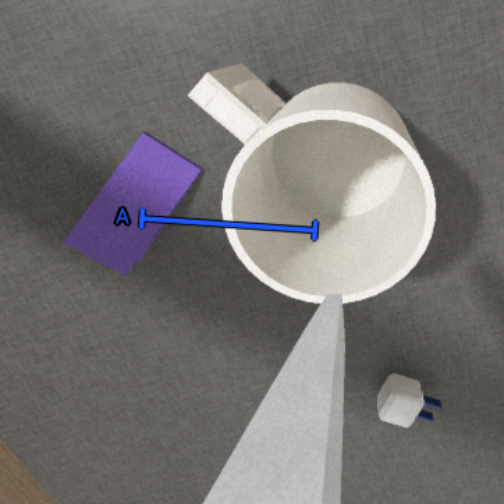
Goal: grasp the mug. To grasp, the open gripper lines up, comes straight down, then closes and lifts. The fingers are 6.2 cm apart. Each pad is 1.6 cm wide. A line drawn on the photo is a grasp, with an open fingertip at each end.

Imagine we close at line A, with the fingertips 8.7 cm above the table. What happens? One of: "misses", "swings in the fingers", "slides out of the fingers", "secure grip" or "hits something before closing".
misses
